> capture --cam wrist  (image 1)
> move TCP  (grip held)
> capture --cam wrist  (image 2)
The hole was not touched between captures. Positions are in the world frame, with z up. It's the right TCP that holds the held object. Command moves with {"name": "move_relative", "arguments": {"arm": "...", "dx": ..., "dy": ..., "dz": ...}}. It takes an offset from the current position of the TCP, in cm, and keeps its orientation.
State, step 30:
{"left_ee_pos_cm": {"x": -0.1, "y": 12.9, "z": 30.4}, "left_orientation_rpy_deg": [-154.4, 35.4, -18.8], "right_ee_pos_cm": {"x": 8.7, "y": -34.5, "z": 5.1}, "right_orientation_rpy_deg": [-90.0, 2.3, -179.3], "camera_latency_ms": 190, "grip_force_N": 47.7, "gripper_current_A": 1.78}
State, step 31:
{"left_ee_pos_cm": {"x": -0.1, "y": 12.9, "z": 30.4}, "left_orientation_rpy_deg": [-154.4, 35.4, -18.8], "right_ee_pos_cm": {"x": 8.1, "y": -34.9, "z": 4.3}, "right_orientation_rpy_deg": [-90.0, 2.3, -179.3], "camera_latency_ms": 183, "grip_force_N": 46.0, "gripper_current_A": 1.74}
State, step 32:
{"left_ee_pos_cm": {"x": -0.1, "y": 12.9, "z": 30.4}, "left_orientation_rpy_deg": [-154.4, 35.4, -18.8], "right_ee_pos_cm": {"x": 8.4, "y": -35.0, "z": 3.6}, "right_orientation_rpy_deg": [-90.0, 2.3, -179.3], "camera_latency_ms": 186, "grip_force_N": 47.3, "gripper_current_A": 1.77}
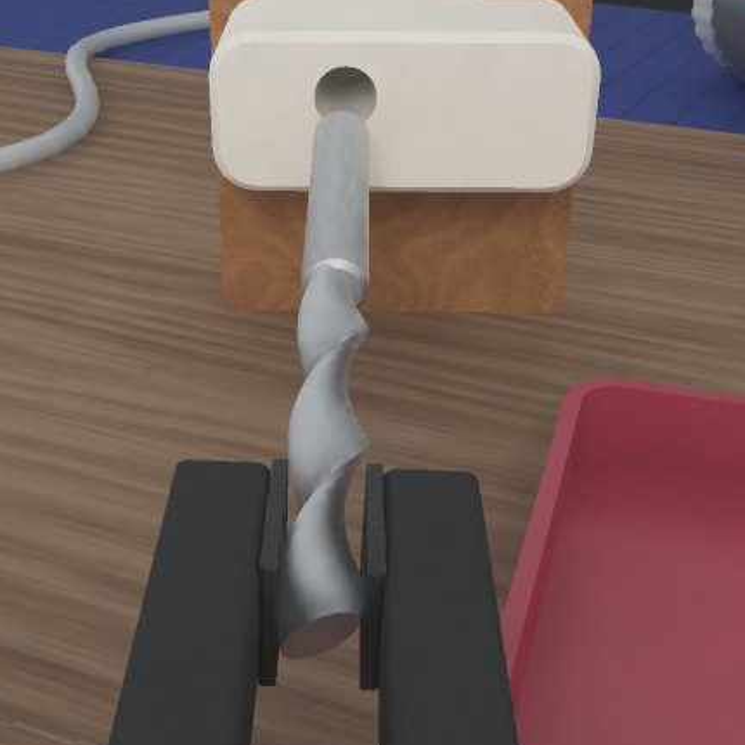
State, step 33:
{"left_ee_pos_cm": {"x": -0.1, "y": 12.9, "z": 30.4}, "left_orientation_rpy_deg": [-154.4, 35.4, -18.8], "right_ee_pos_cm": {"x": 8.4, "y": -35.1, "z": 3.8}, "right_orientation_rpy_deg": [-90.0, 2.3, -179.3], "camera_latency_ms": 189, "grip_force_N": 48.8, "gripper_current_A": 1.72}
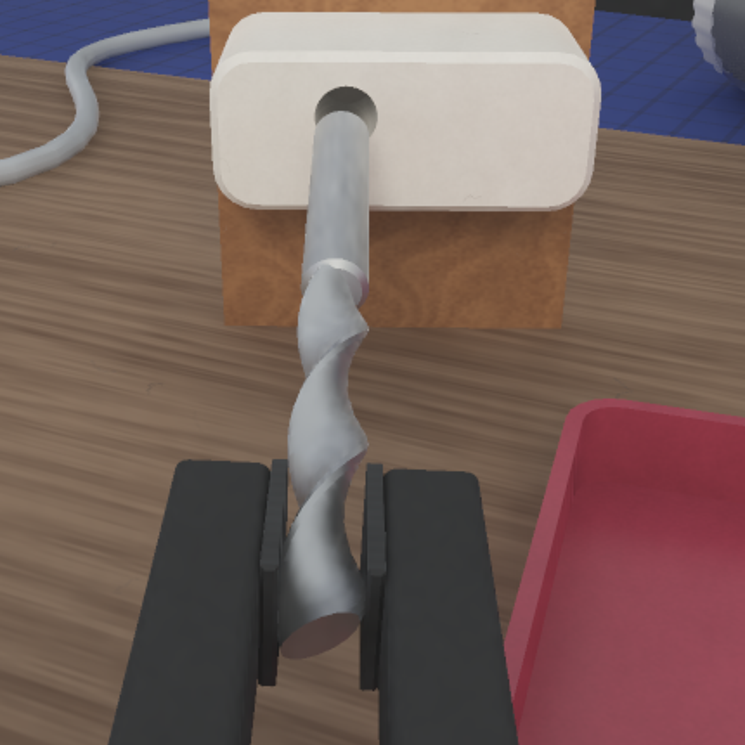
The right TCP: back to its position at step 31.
{"name": "move_relative", "arguments": {"arm": "right", "dx": -0.3, "dy": 0.2, "dz": 0.5}}

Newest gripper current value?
1.72 A
